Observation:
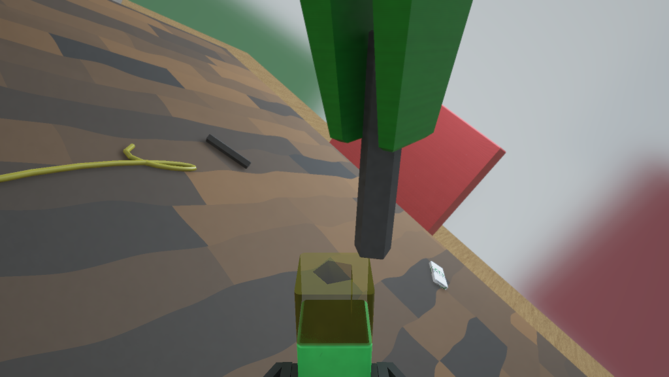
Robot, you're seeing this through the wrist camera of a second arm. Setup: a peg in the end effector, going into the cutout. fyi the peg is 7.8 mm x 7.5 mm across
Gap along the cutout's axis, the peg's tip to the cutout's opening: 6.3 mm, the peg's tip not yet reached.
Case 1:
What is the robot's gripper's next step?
Tilt the peg's back end 2° left, pivoting on its tip. Roll it 26° counterclockwise, as seen from its back end. Shift the peg 8 mm left and 1 mm farther from the camera. Then slide it straight in.
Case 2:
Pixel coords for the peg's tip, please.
(372, 251)
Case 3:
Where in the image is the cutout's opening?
(334, 271)
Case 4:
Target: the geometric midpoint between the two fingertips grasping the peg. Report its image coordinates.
(382, 139)
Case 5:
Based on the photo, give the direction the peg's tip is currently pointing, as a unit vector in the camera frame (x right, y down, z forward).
[-0.04, 0.93, 0.37]
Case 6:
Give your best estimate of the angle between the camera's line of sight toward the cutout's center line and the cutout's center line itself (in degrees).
56
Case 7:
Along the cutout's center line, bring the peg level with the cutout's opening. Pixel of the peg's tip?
(371, 276)
